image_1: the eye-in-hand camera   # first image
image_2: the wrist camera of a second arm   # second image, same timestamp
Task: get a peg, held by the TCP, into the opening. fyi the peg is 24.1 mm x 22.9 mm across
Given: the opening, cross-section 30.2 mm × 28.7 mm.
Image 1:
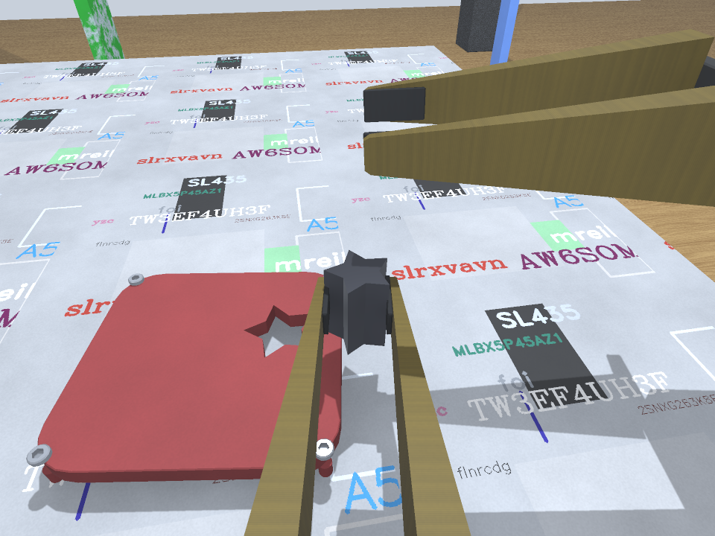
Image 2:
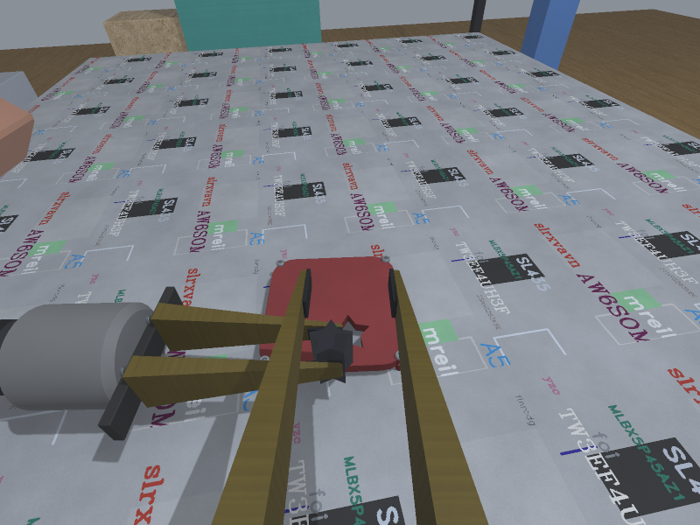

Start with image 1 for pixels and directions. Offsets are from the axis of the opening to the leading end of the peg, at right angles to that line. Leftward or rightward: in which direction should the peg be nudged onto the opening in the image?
Leftward

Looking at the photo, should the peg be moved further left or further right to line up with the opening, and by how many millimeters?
Further left, 31 mm

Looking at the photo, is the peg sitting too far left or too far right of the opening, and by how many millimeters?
Too far right, 31 mm

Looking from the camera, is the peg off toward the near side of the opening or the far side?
Near side

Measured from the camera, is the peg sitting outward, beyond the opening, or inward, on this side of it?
Inward

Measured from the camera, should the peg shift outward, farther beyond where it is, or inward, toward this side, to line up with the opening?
Outward
